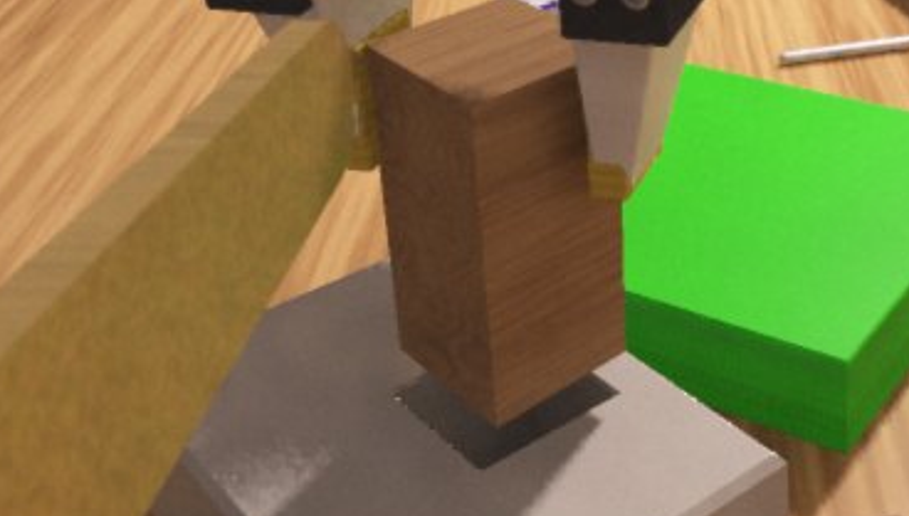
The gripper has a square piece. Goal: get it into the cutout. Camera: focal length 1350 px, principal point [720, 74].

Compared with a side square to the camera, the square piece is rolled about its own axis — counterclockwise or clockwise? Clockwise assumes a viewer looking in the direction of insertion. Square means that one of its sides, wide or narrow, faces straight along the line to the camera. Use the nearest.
Counterclockwise

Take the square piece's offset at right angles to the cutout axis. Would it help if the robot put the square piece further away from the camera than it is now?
Yes

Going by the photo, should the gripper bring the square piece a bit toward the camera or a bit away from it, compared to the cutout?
A bit away from the camera, 1.5 mm.

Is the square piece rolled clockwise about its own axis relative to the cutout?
No

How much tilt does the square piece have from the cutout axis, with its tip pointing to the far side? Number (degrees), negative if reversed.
3.4

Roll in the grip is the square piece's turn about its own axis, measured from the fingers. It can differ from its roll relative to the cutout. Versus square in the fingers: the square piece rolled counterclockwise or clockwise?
Clockwise

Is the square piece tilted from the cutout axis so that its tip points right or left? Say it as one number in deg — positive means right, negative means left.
-1.9

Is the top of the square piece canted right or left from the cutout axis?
Right

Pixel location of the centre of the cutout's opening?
[504, 392]

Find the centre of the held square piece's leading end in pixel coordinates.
[513, 350]

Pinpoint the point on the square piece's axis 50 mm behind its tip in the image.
[497, 125]

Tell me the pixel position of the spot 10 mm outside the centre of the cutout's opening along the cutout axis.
[499, 350]

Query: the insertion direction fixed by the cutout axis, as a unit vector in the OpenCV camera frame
[0.03, 0.91, 0.41]

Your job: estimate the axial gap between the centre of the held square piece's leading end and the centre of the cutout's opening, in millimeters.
10.6 mm

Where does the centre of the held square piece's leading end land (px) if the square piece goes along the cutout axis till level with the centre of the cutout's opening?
[518, 394]

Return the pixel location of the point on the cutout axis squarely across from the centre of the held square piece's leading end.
[498, 347]

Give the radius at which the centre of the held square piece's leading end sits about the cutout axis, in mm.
3.1 mm
